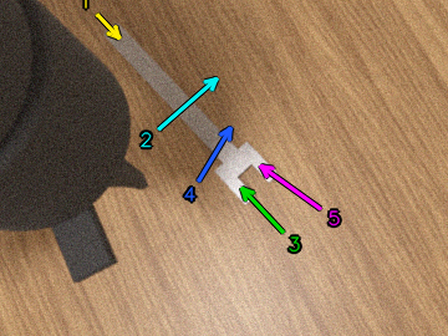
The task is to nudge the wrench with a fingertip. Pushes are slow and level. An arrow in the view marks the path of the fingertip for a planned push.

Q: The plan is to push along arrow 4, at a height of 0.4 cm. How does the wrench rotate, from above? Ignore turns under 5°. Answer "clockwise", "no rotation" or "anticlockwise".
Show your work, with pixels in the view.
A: The push goes from [198, 180] to [230, 128].
In the view, it goes mostly up.
The center of mass is at [191, 114].
The push's line passes right of the center of mass.
Pushing up, right of the center of mass, turns it counterclockwise.
Answer: anticlockwise
